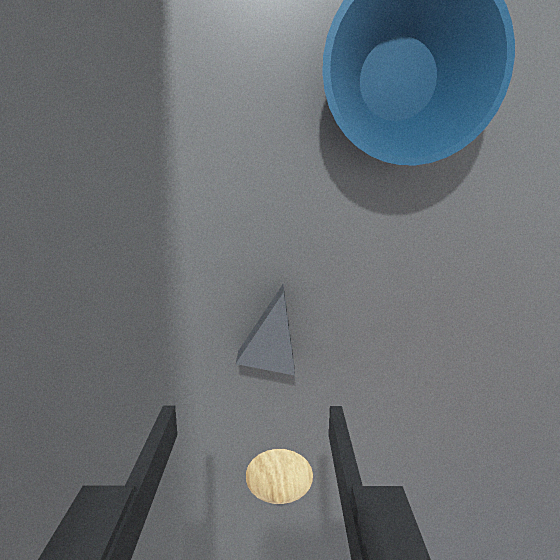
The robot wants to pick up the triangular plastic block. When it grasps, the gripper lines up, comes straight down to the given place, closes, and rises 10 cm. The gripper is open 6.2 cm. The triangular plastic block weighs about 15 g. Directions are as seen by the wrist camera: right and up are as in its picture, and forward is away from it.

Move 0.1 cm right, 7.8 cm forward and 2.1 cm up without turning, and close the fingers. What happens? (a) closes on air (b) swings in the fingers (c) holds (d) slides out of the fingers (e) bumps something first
c

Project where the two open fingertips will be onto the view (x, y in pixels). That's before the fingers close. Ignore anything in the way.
(212, 339) and (315, 339)

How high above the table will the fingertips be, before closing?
1.3 cm
